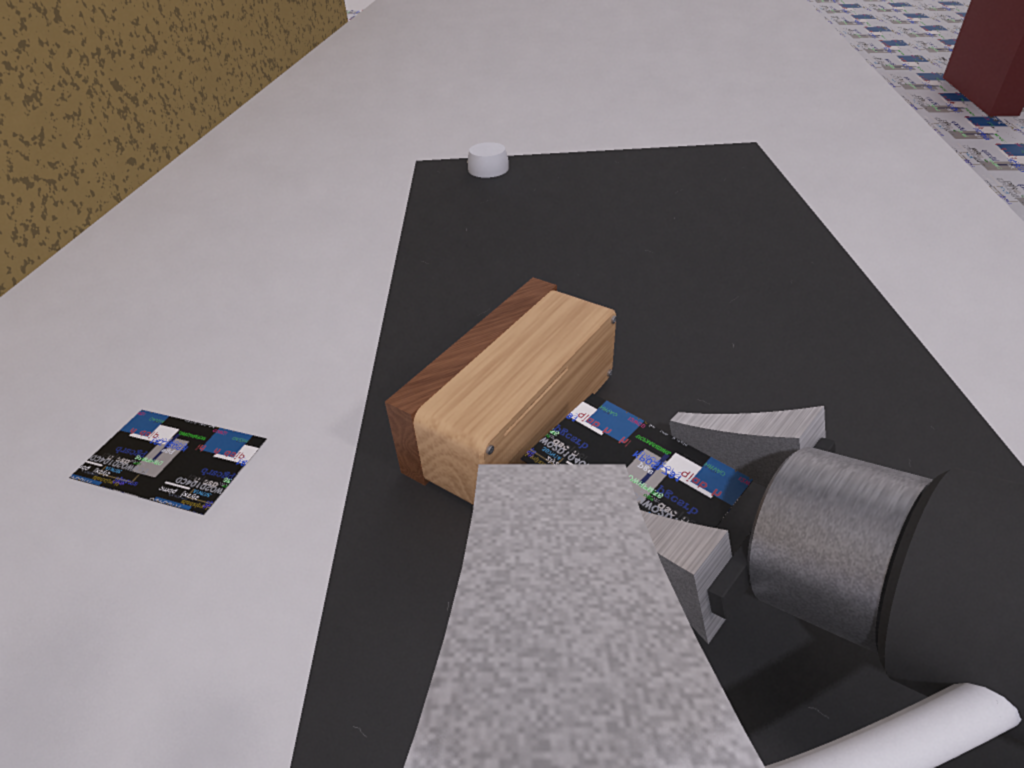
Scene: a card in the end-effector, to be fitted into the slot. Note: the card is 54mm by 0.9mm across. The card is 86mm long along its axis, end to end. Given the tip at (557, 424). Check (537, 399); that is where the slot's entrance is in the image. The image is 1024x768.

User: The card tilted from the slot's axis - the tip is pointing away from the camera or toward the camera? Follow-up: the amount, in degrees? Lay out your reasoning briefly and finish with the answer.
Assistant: If it were straight, the card would be seen about 68° from end-on
It's seen about 64° from end-on
Its tail end leans 68 - 64 = 4° toward the camera, so its tip points away from the camera
Answer: Away, 4 degrees

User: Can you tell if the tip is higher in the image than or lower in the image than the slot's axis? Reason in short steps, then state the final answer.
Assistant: Tip at (557, 424), slot at (537, 399)
Gap along the axis ≈ 11.0 mm
Pushed straight in, it lands at (538, 416)
Its miss has a component of 15.3 px down in the image
Scale that way ≈ 2.08 px/mm
Offset = 15.3 / 2.08 = 7.4 mm
Answer: Lower

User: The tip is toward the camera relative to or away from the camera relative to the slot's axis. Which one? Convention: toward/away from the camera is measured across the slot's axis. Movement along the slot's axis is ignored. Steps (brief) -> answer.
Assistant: Tip at (557, 424), slot at (537, 399)
Gap along the axis ≈ 11.0 mm
Pushed straight in, it lands at (538, 416)
Its miss has a component of 7.2 px away from the camera
Scale that way ≈ 0.84 px/mm
Offset = 7.2 / 0.84 = 8.6 mm
Answer: Away

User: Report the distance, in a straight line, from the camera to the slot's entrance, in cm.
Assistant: 31.1 cm

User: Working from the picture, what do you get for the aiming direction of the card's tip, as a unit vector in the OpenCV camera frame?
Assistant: [-0.73, -0.43, 0.53]

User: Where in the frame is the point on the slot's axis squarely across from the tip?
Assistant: (557, 407)

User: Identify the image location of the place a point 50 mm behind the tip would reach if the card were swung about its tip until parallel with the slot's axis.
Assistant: (654, 466)
